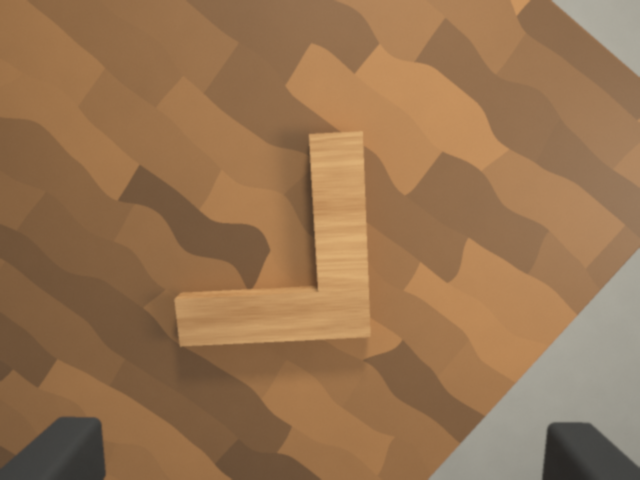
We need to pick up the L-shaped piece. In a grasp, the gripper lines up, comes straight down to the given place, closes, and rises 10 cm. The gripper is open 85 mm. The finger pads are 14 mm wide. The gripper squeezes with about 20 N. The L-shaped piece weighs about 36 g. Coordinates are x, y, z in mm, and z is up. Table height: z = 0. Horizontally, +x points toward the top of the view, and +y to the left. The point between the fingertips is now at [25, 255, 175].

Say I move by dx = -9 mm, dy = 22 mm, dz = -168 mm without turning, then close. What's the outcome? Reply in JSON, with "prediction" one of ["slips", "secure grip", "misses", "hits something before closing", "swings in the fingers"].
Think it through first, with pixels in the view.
Open fingertips: [207, 273] and [363, 274]
Their height above the table: 7 mm
Way in: a finger hits the L-shaped piece at [365, 264].
Answer: {"prediction": "hits something before closing"}

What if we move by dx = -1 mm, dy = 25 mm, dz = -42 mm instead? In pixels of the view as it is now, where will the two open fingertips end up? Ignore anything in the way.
[85, 358] and [387, 361]
